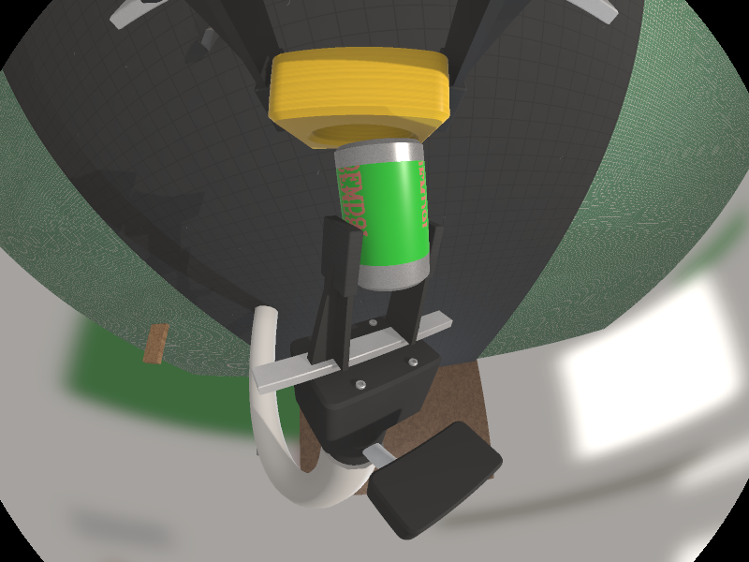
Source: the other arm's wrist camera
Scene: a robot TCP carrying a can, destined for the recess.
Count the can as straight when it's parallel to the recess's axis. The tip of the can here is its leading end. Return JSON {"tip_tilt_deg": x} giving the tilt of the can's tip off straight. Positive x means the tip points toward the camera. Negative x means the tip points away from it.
{"tip_tilt_deg": 5}
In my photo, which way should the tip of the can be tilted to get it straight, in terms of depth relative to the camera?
Away from the camera
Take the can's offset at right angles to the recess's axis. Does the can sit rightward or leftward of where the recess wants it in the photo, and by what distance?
Rightward, 6.2 mm
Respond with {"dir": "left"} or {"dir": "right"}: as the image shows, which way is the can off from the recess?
{"dir": "right"}
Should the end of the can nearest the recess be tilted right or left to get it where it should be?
right
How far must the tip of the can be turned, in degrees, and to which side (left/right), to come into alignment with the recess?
7 degrees, right
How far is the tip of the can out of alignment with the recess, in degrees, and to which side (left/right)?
7 degrees, left
